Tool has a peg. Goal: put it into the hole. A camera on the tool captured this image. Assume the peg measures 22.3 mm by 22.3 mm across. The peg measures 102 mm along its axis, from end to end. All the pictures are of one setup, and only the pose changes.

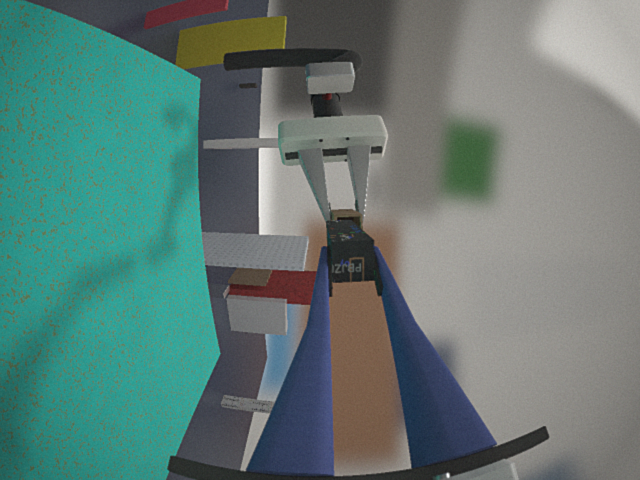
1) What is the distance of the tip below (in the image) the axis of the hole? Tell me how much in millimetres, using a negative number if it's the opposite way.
1
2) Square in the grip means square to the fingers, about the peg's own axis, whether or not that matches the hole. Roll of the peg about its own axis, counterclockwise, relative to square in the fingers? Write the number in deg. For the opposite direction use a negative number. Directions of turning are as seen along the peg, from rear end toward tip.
2.5
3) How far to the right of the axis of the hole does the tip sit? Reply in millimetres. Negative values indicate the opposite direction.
-11
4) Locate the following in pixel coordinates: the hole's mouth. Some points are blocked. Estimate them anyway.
(348, 228)
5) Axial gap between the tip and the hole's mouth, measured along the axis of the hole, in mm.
Unclear when looking along the axis: about 0 to 27 mm. A side view would help.

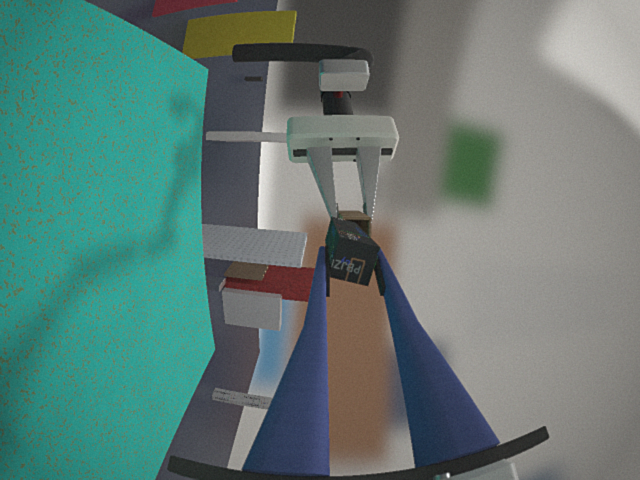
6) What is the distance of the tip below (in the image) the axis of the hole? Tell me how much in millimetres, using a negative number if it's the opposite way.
-2
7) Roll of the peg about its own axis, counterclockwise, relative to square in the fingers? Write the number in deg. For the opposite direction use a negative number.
-14.6
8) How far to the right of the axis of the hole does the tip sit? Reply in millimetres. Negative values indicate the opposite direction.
-17
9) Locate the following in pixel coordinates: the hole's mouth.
(356, 231)
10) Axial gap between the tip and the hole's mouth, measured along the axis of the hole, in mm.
Unclear when looking along the axis: about 0 to 19 mm. A side view would help.

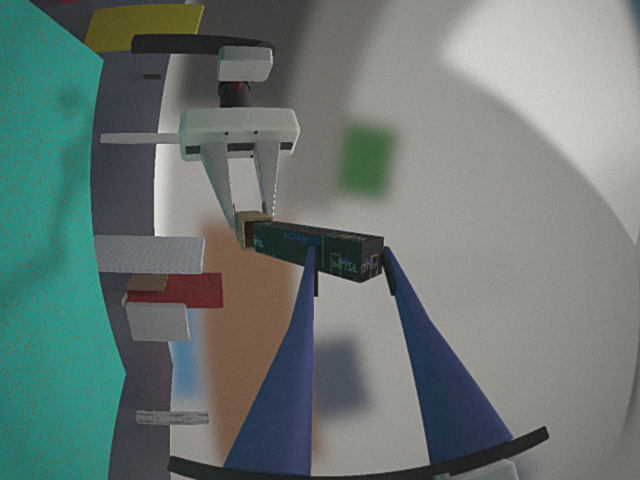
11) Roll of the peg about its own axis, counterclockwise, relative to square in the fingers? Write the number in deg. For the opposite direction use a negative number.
-0.2
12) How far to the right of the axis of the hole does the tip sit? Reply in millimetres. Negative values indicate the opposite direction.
5
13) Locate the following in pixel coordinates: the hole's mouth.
(257, 233)
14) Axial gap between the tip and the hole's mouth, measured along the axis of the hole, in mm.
Unclear when looking along the axis: about 0 to 17 mm. A side view would help.

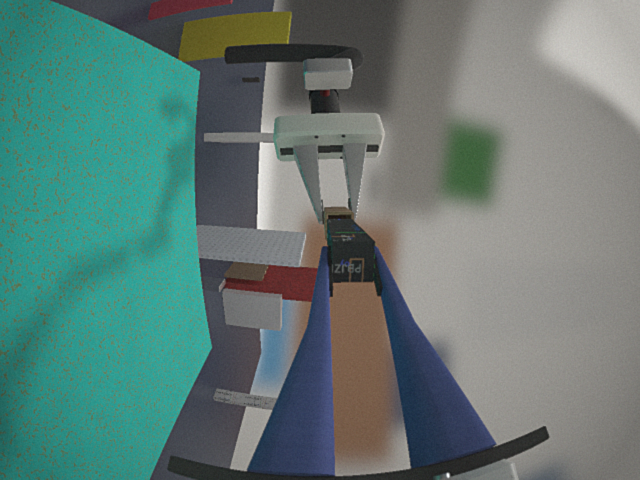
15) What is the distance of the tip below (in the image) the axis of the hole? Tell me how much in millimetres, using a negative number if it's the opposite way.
2
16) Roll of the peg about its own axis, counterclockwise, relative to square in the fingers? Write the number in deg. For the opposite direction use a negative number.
0.0
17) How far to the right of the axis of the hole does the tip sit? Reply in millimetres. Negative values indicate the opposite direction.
-1
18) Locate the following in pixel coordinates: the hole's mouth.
(339, 226)
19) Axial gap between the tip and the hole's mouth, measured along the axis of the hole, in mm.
Unclear when looking along the axis: about 0 to 25 mm. A side view would help.

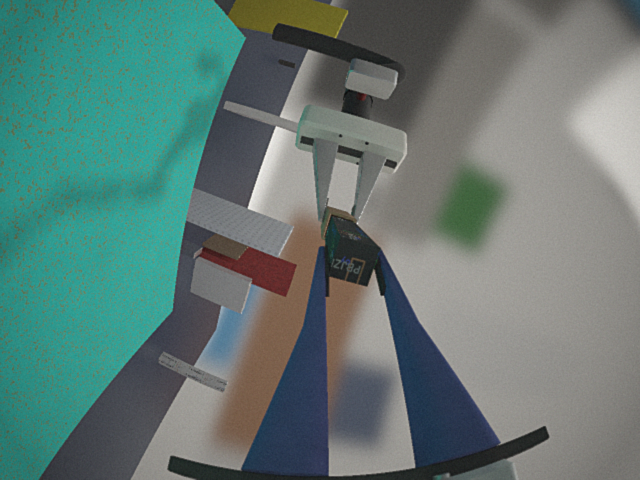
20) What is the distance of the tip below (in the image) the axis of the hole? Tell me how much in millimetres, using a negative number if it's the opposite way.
0
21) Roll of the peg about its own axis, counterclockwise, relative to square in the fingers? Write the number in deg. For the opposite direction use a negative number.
-16.3
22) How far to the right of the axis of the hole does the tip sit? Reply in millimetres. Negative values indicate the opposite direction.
0
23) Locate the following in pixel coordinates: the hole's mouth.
(338, 229)
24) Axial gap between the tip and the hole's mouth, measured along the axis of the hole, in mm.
Unclear when looking along the axis: about 0 to 20 mm. A side view would help.

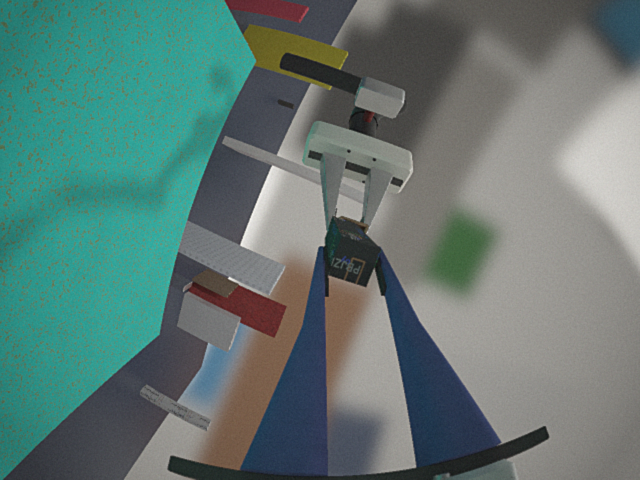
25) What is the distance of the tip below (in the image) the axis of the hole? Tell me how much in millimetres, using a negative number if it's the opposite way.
-3
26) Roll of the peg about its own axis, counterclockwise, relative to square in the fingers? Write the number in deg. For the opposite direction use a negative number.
-18.9
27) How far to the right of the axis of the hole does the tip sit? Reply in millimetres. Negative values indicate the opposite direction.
-10
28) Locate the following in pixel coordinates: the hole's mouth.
(350, 234)
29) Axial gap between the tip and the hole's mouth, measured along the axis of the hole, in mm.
Unclear when looking along the axis: about 0 to 8 mm. A side view would help.

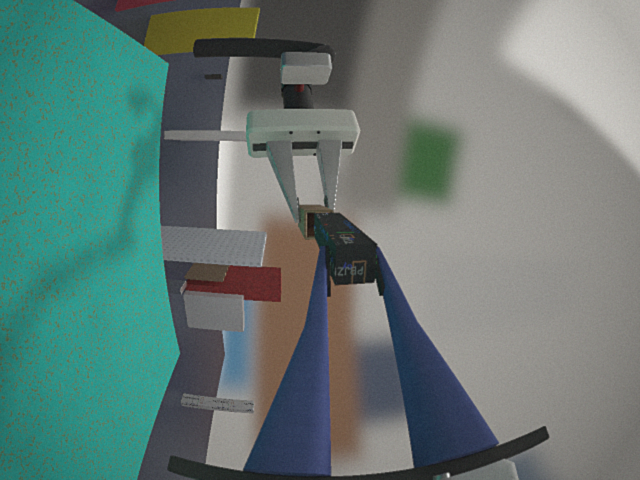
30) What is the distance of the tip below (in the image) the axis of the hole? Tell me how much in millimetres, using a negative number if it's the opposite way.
-2
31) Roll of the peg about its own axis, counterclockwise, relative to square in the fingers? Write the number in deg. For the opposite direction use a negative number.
-0.6
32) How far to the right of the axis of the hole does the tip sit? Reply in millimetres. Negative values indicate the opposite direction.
5
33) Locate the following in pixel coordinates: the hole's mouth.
(318, 224)
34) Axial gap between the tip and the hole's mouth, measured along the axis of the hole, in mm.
Unclear when looking along the axis: about 0 to 18 mm. A side view would help.

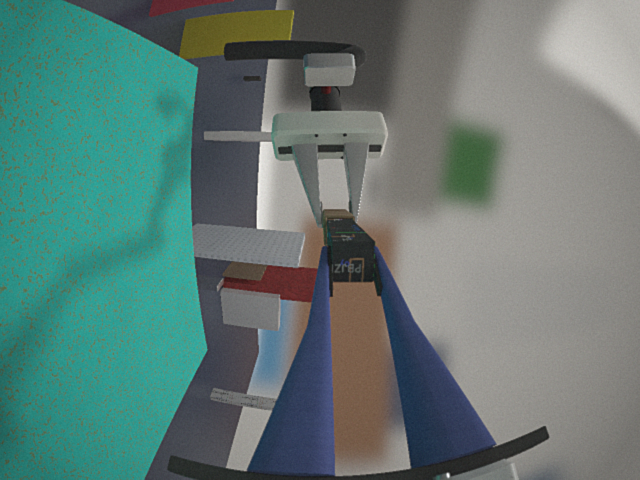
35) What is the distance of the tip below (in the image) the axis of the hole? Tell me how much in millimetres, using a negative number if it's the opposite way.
0
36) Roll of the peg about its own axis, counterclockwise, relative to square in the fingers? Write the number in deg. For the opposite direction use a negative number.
0.0
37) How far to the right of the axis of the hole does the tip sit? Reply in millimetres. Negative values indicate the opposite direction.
0
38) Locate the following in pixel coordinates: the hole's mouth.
(339, 230)
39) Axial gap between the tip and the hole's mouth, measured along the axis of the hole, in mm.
Unclear when looking along the axis: about 0 to 8 mm. A side view would help.
